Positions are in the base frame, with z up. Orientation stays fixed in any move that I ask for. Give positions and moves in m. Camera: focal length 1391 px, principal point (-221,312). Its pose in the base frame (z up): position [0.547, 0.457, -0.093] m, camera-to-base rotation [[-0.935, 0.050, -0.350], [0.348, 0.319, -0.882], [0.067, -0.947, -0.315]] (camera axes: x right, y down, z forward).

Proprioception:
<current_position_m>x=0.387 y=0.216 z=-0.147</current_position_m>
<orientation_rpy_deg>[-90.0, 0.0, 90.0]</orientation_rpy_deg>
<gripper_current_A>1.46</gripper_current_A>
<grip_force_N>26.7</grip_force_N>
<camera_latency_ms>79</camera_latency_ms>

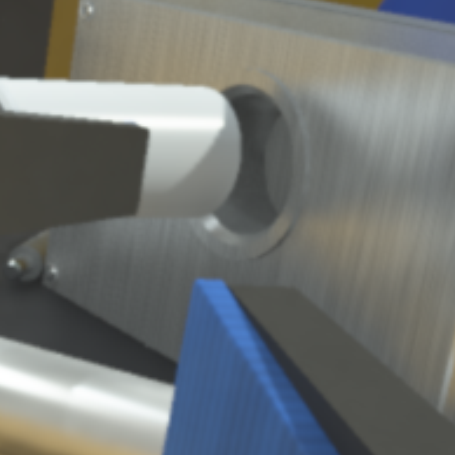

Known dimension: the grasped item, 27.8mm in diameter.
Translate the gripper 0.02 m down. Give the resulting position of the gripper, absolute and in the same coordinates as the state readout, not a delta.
x=0.387 y=0.216 z=-0.167
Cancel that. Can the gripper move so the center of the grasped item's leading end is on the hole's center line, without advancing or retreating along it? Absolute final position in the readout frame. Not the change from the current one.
x=0.387 y=0.216 z=-0.150
